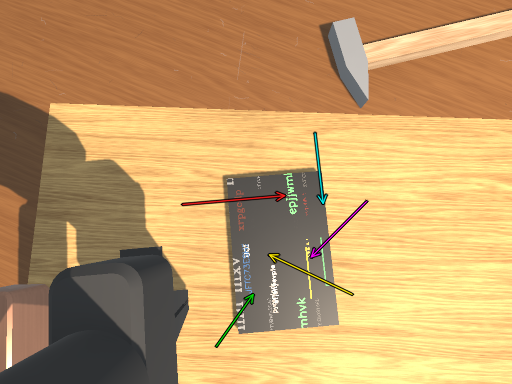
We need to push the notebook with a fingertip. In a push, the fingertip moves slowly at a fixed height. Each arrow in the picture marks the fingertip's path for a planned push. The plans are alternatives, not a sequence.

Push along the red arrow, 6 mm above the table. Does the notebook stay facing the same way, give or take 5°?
No

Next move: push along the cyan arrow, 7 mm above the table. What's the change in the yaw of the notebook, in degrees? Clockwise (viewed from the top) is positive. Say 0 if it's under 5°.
14

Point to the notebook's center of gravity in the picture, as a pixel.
(280, 249)
